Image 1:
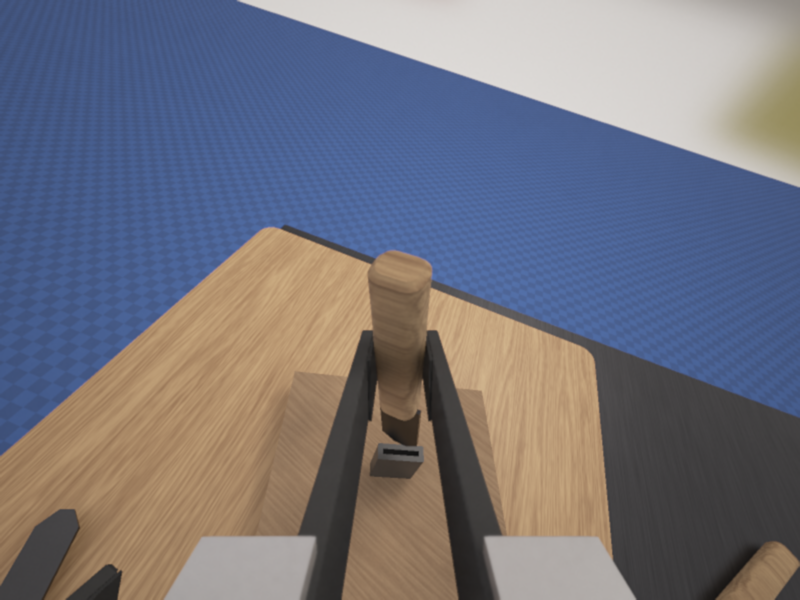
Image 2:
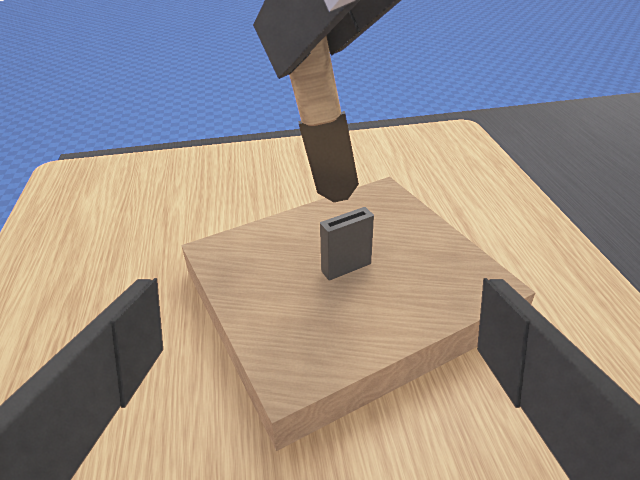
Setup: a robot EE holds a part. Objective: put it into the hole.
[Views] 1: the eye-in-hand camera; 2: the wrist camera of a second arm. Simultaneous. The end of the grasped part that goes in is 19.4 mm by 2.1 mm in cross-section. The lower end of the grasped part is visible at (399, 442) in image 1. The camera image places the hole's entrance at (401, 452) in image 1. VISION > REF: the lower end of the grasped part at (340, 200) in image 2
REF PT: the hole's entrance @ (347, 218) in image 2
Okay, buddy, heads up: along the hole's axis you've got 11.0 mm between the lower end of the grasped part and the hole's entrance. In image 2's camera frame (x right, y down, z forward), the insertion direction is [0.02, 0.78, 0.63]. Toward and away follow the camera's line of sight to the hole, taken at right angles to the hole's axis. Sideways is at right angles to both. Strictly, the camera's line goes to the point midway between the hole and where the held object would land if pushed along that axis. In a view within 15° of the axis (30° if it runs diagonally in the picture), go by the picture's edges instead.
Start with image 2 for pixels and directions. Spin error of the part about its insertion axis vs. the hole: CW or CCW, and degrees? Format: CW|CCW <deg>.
CW 24.6
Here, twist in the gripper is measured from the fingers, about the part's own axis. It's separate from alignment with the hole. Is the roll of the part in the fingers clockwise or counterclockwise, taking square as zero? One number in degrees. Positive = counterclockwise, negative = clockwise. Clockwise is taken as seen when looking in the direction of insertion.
-24.6
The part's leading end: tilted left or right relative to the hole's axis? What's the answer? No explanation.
right
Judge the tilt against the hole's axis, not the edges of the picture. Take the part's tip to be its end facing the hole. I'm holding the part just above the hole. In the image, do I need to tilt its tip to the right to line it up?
No
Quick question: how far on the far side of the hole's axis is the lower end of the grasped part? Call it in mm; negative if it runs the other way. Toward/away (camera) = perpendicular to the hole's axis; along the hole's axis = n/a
-0.5
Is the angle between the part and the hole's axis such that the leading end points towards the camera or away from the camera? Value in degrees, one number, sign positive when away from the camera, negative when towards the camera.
6.1
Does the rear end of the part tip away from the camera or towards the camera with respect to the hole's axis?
towards
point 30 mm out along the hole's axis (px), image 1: (413, 431)
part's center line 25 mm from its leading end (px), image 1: (399, 422)
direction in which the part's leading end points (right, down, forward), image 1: [0.00, 0.68, 0.74]
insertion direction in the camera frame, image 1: [-0.20, 0.66, 0.72]
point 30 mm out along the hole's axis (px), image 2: (347, 164)
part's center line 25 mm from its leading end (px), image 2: (330, 157)
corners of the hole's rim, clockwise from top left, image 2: (327, 223), (363, 210), (366, 214), (330, 226)
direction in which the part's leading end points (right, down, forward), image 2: [0.20, 0.70, 0.69]
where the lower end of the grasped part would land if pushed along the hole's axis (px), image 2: (340, 219)
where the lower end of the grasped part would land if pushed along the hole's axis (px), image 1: (395, 449)
